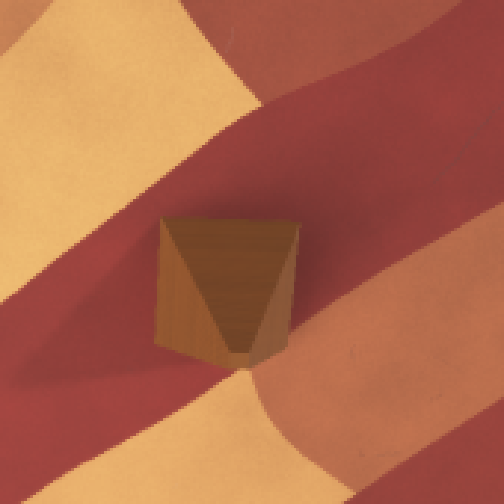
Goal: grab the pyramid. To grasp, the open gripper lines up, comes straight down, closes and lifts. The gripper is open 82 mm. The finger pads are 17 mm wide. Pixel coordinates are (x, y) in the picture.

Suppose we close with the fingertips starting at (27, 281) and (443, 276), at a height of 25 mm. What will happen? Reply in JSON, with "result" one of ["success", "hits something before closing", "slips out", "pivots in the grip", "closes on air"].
{"result": "success"}
